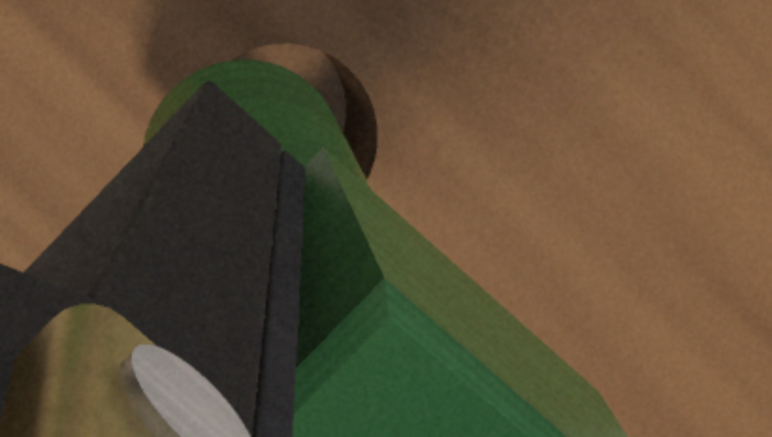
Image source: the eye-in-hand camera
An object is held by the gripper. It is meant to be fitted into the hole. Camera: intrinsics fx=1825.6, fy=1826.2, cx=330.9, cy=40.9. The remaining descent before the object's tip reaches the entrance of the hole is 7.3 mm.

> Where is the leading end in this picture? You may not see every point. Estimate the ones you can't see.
(240, 151)
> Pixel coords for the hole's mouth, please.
(284, 138)
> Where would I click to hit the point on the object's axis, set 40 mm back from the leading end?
(313, 372)
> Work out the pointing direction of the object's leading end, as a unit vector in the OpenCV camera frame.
[-0.15, -0.26, 0.95]
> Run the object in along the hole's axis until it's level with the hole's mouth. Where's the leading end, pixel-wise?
(233, 138)
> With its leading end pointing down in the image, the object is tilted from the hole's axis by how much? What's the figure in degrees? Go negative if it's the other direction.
-10
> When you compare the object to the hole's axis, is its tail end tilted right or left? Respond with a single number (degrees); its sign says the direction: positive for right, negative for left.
1
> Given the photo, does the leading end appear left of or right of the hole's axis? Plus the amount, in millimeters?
Left, 4.2 mm
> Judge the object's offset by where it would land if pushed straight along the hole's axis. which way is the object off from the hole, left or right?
left
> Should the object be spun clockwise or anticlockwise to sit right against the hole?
clockwise
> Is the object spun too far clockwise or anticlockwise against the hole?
anticlockwise
